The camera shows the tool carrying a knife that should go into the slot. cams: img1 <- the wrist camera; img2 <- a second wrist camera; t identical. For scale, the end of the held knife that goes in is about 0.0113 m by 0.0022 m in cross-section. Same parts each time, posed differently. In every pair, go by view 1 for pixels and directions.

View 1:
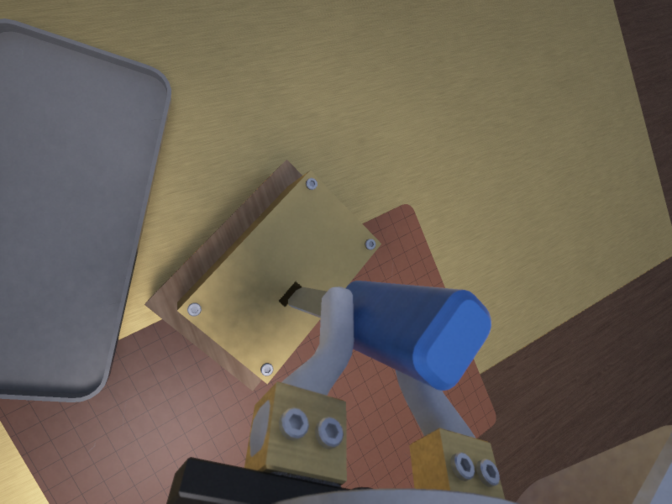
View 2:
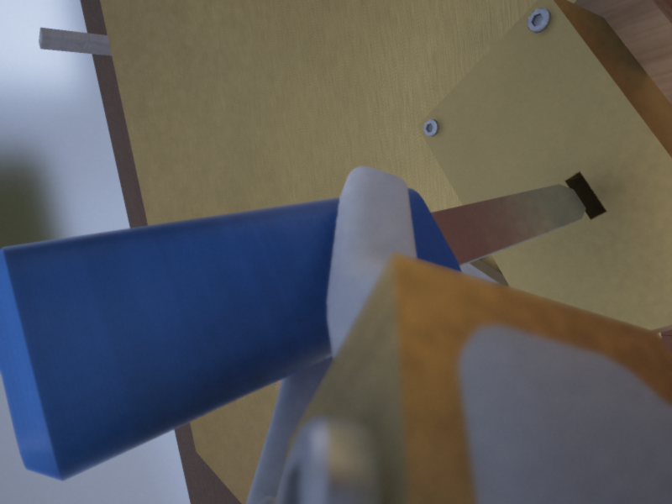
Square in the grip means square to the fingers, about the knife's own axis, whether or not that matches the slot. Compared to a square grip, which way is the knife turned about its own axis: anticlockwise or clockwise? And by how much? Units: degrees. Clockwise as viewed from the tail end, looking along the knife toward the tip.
21° clockwise

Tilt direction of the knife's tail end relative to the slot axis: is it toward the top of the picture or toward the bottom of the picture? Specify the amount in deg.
0°
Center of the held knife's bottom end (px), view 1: [292, 295]

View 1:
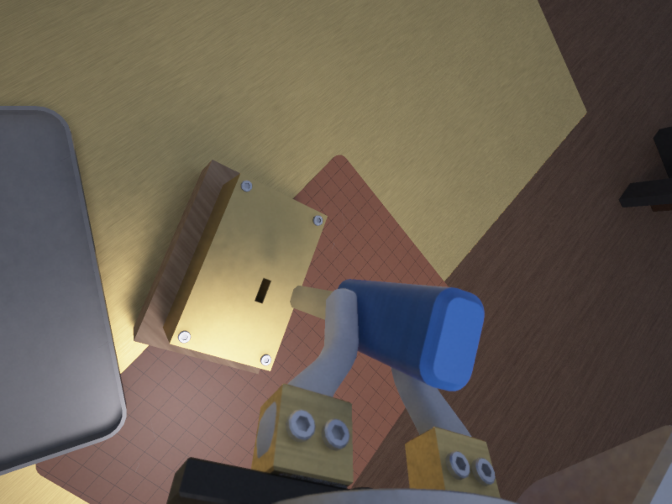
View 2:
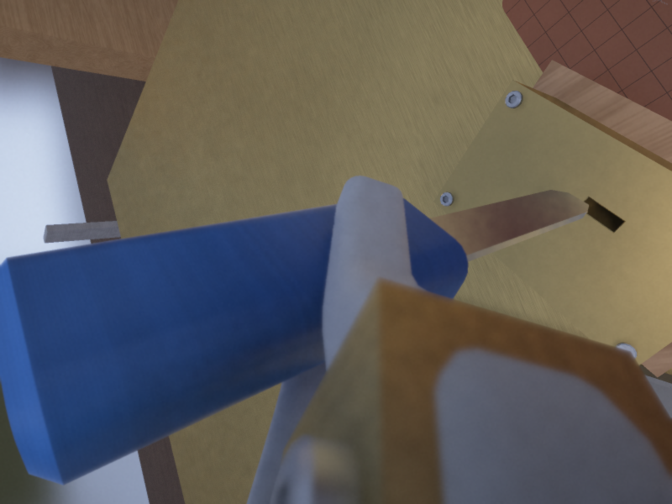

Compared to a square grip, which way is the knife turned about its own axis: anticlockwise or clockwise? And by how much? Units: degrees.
4° anticlockwise

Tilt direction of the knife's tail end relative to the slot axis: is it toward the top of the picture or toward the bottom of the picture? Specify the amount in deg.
0°
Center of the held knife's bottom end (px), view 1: [292, 295]
